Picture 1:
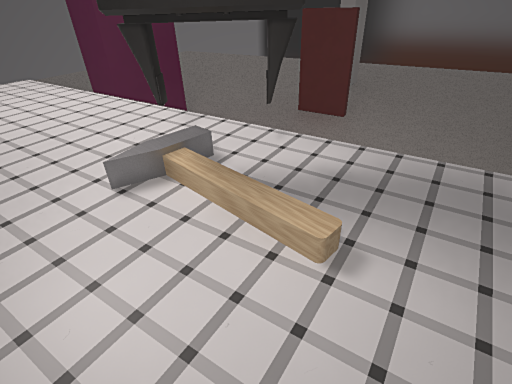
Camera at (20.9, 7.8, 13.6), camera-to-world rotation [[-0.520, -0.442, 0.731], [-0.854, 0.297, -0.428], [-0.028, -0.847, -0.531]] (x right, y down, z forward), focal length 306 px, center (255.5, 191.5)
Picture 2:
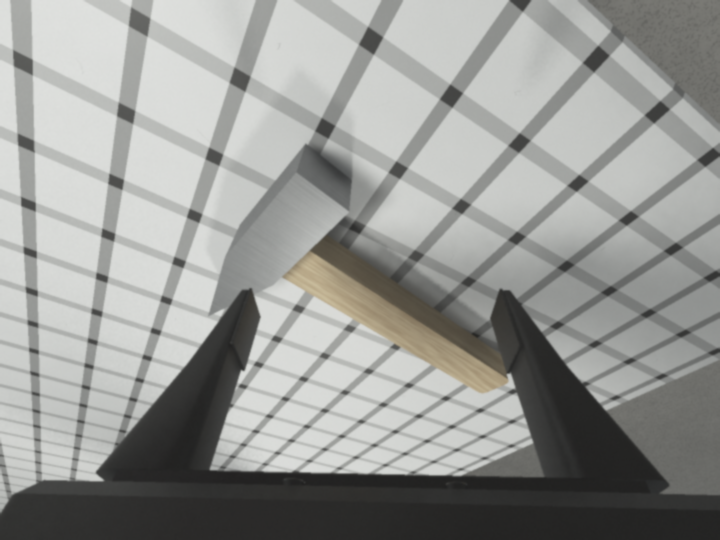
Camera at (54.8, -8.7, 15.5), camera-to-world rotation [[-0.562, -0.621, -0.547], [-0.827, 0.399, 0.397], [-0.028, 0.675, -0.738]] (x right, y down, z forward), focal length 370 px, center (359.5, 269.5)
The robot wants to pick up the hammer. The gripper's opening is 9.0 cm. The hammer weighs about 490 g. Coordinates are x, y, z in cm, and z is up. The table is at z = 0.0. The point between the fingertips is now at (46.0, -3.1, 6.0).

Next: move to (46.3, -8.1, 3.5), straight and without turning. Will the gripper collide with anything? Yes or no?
No

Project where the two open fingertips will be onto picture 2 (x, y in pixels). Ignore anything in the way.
(362, 202) and (608, 200)

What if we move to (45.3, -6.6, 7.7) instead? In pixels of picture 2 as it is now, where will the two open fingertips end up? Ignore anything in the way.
(339, 316) and (625, 317)

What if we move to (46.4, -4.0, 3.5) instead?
(279, 246) and (497, 245)

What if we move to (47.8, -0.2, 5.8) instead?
(171, 300) and (402, 301)

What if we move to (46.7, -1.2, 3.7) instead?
(227, 270) and (433, 270)

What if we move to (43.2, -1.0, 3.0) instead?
(281, 305) and (460, 306)

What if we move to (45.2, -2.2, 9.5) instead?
(232, 404) and (503, 408)

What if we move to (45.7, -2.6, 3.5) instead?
(268, 269) and (473, 269)

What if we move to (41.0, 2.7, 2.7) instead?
(259, 346) and (414, 347)
